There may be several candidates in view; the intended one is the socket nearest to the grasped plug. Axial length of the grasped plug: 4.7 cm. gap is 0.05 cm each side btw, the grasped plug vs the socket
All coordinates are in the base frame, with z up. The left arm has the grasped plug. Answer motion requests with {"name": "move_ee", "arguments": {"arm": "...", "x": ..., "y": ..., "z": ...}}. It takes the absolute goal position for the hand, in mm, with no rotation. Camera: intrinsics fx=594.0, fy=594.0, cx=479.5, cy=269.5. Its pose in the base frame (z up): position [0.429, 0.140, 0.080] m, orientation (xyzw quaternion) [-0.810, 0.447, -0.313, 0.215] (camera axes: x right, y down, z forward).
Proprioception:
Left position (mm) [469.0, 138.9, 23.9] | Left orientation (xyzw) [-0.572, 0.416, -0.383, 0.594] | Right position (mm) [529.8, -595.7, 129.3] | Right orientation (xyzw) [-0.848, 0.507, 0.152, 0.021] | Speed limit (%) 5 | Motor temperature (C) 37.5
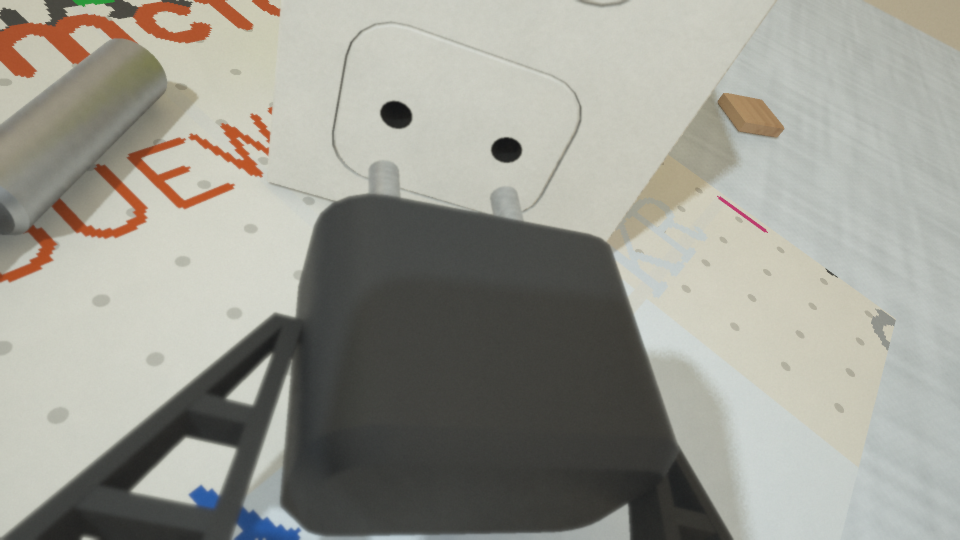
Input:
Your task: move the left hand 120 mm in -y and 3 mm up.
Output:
{"name": "move_ee", "arguments": {"arm": "left", "x": 469.0, "y": 18.9, "z": 26.9}}
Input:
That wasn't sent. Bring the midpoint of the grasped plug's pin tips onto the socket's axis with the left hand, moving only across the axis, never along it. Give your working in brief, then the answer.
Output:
Now at [469.0, 138.9, 23.9]
Move by [-0.1, 0.2, -0.3]
x: 469.0 - 0.1 = 468.9
y: 138.9 + 0.2 = 139.1
z: 23.9 - 0.3 = 23.6
So: {"name": "move_ee", "arguments": {"arm": "left", "x": 468.9, "y": 139.1, "z": 23.6}}
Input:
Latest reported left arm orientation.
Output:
[-0.572, 0.416, -0.383, 0.594]
